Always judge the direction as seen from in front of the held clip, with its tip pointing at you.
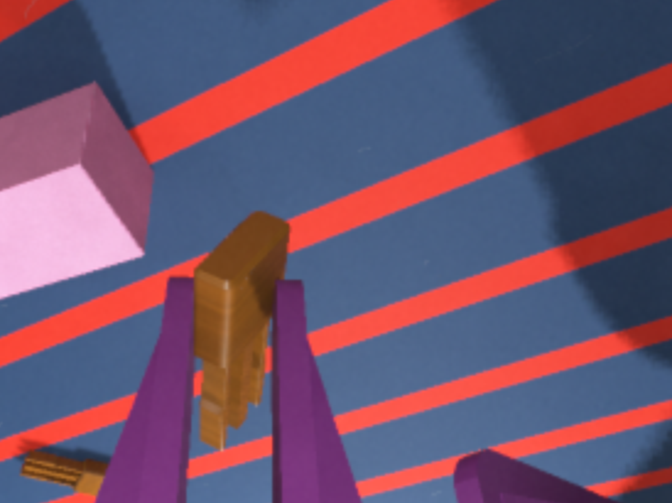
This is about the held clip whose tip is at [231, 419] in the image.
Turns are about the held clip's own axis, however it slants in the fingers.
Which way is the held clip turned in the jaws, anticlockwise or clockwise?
Anticlockwise
